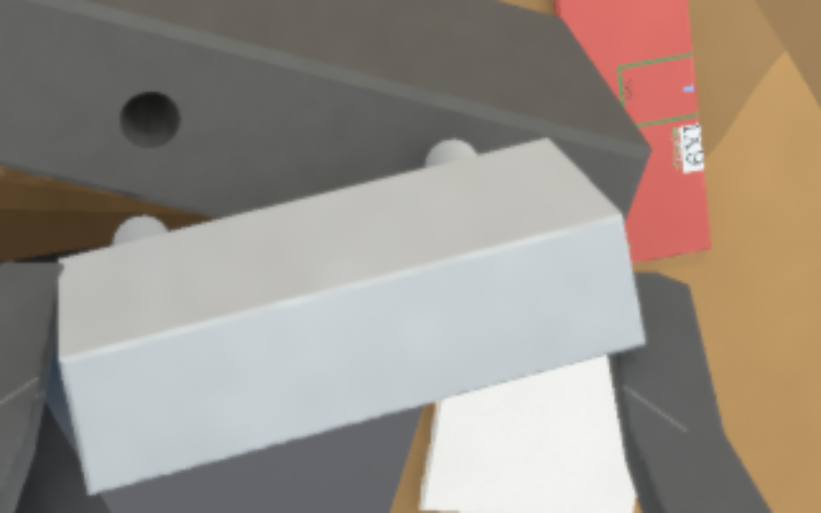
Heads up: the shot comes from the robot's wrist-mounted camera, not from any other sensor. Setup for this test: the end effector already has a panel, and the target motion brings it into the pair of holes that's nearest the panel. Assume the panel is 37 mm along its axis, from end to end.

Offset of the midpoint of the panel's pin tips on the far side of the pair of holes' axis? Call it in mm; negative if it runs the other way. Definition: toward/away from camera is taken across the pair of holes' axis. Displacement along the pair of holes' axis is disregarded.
4.0
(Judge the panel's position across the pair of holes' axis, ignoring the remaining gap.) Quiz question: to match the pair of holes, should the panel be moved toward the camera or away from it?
Toward it
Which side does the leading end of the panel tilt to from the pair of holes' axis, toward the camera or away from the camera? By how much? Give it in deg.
Away, 6.8 deg
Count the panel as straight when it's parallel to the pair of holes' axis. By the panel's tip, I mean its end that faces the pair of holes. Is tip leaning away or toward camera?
away
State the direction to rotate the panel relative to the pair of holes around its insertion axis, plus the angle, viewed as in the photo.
clockwise, 27.8°
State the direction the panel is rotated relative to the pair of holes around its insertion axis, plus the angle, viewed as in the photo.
counterclockwise, 27.8°
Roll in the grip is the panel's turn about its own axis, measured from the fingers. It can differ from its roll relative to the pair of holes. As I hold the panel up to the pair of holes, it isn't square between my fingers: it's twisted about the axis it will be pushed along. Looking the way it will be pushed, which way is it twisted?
Counterclockwise
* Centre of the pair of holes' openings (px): (302, 158)
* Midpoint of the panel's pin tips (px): (298, 203)
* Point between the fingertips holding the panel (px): (332, 279)
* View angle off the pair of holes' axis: 25.3 deg
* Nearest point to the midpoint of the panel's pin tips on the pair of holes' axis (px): (304, 165)
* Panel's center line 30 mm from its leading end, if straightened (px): (329, 362)
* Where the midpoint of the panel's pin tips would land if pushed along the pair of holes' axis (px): (296, 195)
